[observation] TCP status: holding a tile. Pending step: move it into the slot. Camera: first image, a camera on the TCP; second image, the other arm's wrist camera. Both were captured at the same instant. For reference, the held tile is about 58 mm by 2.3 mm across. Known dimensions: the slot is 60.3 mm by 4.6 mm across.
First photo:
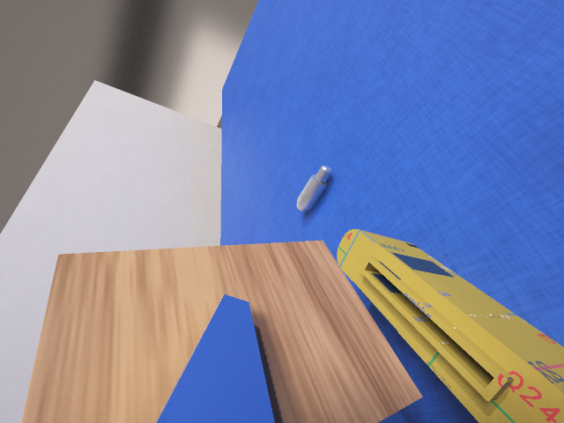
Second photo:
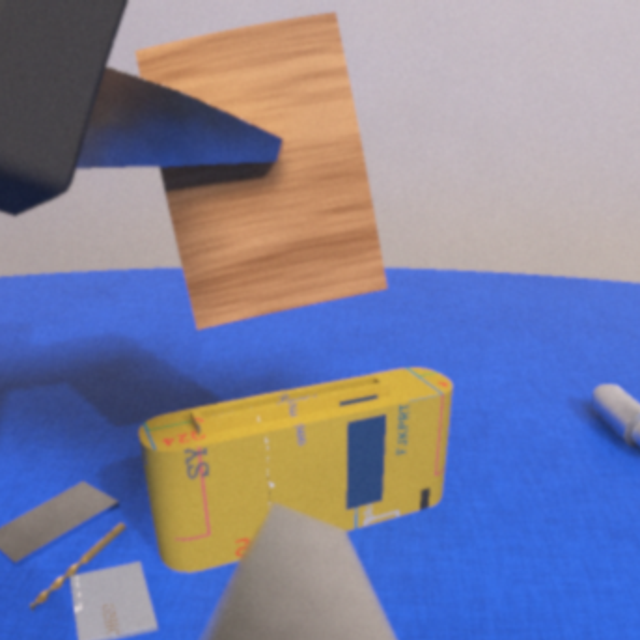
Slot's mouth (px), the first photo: [413, 310]
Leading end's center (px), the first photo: [361, 304]
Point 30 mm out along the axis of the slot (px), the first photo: [359, 306]
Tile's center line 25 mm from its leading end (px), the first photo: [301, 318]
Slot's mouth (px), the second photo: [293, 396]
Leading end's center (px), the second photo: [292, 308]
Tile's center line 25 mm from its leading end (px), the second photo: [275, 226]
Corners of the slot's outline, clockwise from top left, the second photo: [199, 411], [374, 377], [380, 382], [203, 417]
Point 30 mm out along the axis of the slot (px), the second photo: [290, 305]
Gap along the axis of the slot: 29.4 mm
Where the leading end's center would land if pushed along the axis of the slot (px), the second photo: [294, 396]
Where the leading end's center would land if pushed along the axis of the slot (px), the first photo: [414, 308]

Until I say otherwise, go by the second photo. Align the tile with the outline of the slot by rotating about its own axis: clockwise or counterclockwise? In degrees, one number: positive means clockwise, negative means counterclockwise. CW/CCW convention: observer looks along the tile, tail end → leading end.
-16

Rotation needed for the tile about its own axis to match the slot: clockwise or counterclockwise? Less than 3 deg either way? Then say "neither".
Counterclockwise

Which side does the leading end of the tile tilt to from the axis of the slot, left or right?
Right

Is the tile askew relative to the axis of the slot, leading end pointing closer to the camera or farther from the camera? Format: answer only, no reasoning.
Closer

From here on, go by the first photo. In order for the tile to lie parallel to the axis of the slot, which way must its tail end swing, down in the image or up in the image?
Up
